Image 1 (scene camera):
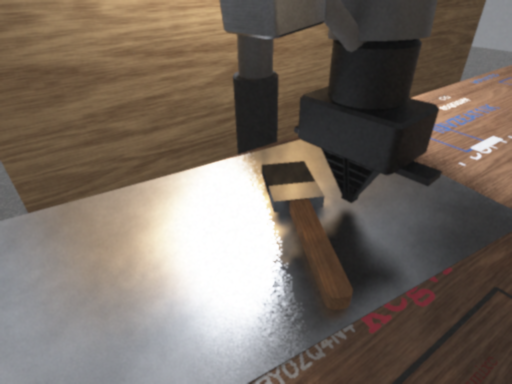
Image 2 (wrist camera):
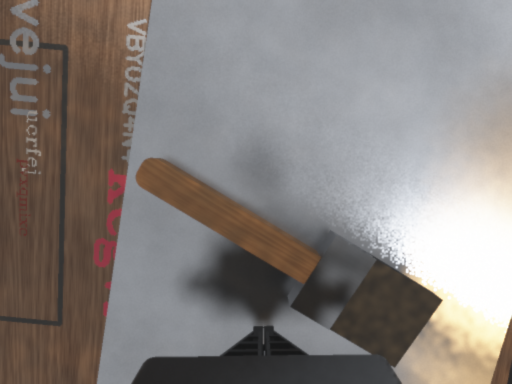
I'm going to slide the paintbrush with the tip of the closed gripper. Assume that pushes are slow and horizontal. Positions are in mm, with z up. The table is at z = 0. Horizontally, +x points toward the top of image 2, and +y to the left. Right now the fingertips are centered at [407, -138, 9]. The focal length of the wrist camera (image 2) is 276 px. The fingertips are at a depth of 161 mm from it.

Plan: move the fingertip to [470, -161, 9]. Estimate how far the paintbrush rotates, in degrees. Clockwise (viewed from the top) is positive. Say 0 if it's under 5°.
21

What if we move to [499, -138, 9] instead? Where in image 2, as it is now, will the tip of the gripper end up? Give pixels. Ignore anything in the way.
[264, 175]
